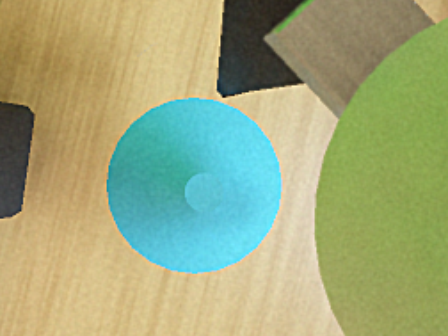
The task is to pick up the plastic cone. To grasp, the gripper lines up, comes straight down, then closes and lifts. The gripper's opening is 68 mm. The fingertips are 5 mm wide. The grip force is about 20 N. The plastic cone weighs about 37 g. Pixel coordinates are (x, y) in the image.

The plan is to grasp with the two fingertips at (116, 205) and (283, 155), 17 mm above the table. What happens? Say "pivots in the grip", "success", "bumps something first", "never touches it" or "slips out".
slips out
